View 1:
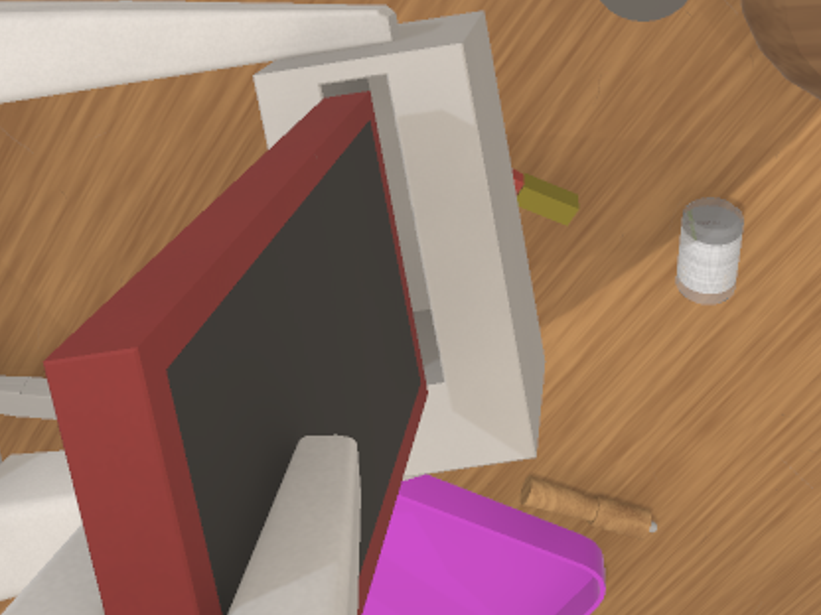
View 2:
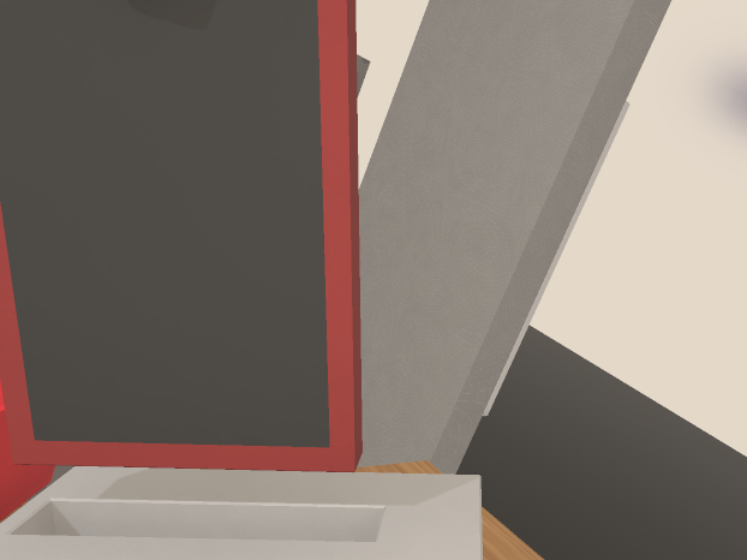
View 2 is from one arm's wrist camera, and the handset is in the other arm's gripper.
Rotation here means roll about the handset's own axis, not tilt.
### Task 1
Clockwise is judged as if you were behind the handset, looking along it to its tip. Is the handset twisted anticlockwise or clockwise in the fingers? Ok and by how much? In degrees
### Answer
8° anticlockwise

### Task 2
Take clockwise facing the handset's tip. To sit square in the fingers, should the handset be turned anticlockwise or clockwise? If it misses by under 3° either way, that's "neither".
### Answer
Anticlockwise

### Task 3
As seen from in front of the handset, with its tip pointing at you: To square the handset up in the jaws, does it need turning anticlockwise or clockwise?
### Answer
Anticlockwise

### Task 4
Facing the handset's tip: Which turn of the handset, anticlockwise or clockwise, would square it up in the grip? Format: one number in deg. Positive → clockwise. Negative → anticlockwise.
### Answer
-8
